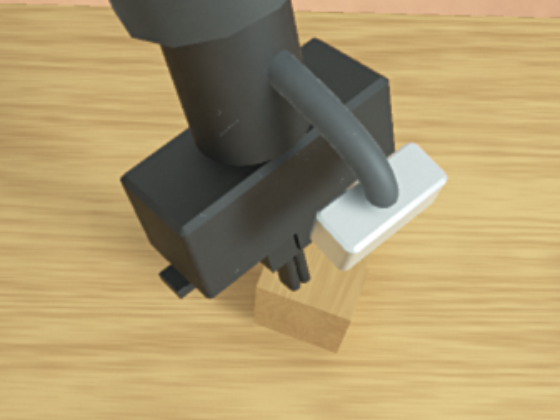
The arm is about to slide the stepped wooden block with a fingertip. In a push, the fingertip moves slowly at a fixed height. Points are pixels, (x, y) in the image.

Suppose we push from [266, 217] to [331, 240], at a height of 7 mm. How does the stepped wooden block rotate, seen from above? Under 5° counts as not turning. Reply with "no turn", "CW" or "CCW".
CW
